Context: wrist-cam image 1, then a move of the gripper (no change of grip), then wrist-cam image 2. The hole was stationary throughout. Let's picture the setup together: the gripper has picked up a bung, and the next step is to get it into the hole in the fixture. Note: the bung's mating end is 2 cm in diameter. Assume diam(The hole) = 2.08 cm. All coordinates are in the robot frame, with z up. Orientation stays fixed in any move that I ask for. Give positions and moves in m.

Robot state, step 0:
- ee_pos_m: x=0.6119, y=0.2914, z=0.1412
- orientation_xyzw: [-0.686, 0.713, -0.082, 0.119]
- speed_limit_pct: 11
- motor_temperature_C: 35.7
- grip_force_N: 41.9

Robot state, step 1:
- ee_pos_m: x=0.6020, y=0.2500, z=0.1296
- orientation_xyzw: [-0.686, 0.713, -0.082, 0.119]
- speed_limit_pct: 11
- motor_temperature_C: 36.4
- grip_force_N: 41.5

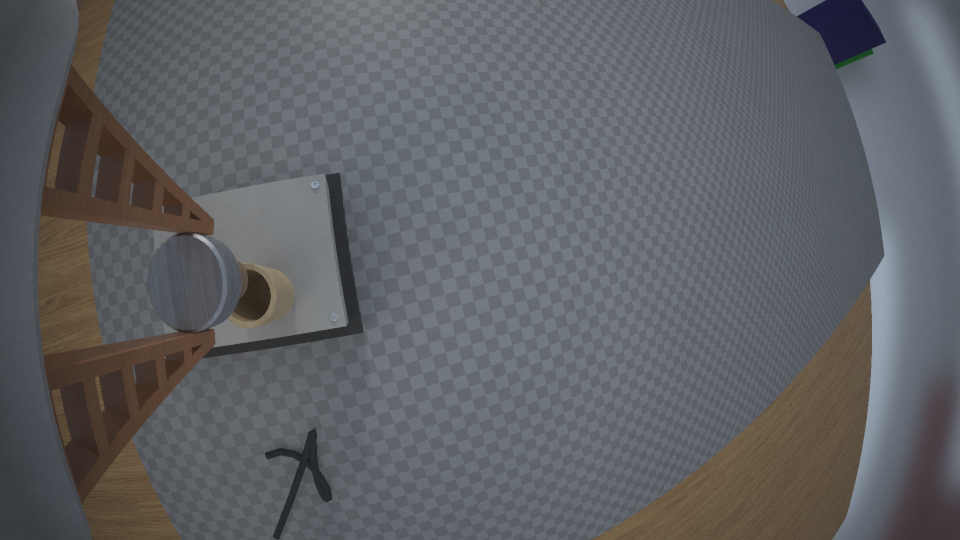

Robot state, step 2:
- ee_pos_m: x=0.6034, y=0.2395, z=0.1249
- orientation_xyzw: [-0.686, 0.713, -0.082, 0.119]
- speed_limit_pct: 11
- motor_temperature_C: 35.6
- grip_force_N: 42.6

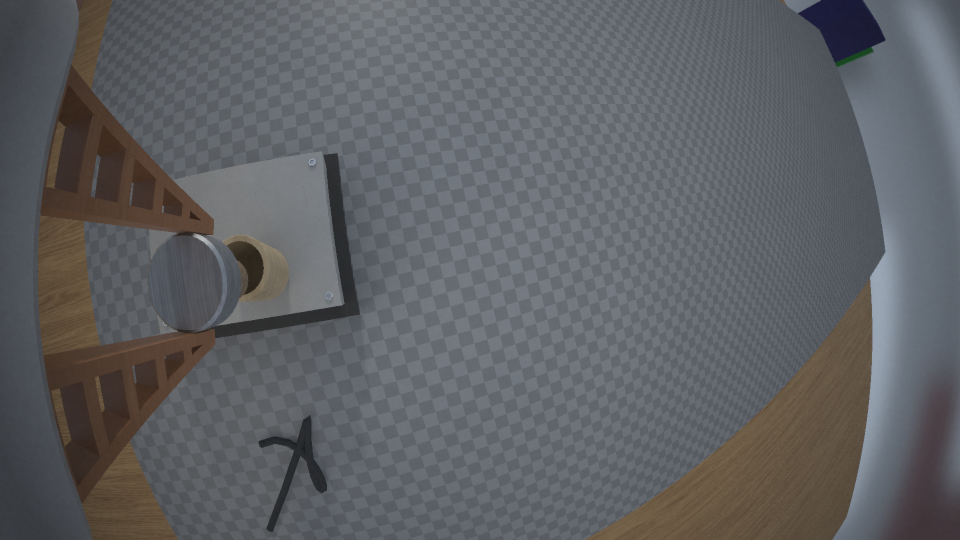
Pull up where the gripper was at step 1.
x=0.6020, y=0.2500, z=0.1296
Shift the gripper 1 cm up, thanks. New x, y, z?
x=0.6034, y=0.2395, z=0.1349
